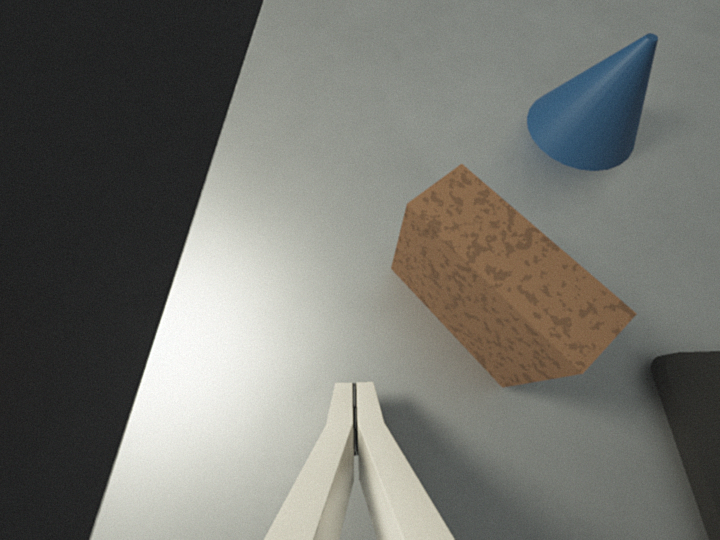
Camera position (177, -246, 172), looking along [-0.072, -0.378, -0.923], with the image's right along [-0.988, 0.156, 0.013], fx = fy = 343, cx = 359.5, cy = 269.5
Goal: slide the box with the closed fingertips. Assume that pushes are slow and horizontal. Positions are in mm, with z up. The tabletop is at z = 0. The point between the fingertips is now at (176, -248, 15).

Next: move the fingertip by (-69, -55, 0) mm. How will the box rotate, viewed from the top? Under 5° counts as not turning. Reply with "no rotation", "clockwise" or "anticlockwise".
clockwise
